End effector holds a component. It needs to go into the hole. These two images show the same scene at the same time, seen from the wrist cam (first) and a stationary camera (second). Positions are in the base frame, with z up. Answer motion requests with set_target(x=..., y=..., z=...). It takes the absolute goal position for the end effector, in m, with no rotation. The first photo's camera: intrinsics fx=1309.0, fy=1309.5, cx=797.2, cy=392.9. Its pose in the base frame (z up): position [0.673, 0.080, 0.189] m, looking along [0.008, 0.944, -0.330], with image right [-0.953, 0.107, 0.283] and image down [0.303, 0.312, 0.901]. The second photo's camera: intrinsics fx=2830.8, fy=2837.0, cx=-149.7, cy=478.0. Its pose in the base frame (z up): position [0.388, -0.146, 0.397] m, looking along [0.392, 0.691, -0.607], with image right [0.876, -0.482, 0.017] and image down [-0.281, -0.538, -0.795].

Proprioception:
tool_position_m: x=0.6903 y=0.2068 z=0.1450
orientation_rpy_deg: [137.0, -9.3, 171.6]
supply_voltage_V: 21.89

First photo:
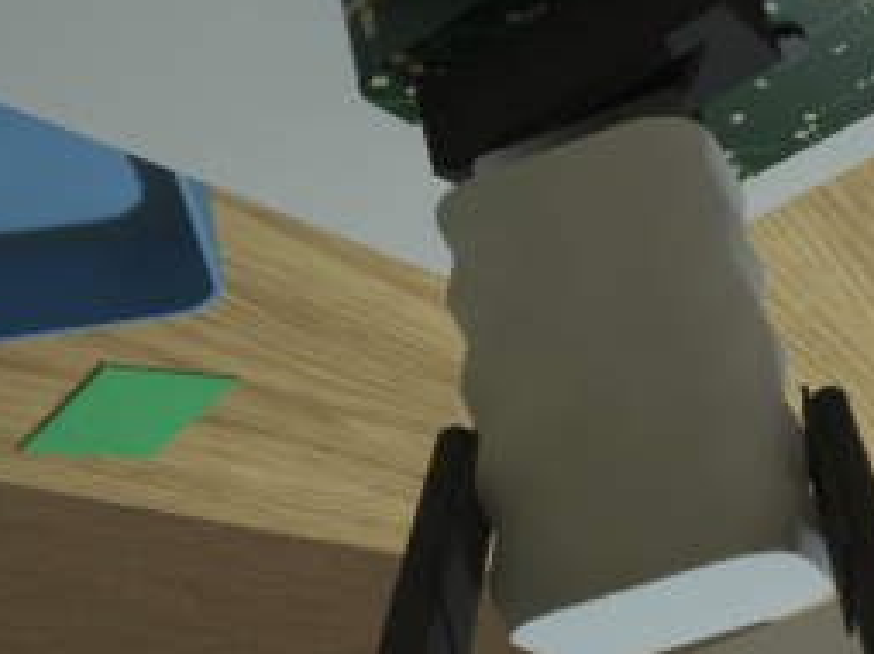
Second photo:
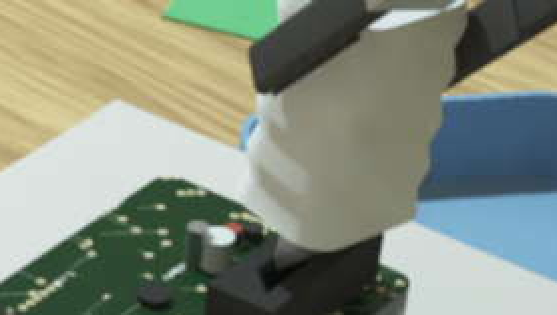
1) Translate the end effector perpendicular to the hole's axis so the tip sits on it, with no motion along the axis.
set_target(x=0.6870, y=0.2078, z=0.1450)
